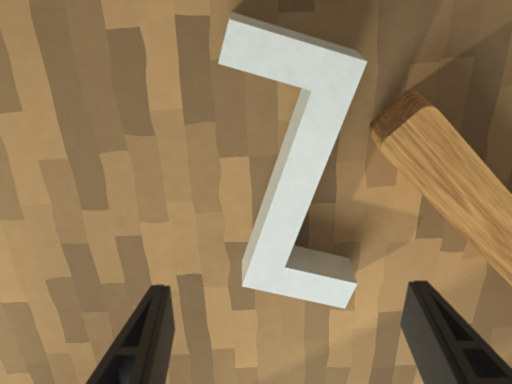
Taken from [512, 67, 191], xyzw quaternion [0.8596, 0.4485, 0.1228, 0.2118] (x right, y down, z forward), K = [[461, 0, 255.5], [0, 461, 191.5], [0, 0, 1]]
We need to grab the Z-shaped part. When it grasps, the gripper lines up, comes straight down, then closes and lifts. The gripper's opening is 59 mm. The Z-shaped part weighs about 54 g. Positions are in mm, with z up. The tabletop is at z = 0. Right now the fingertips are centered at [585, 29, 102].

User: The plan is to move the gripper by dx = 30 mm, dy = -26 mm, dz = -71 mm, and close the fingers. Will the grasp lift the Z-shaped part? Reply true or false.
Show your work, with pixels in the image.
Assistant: Open fingertips: [194, 262] and [330, 259]
Their height above the table: 30 mm
Way in: clear.
Between the pads: nothing. They close 10 mm short of it.
Answer: false
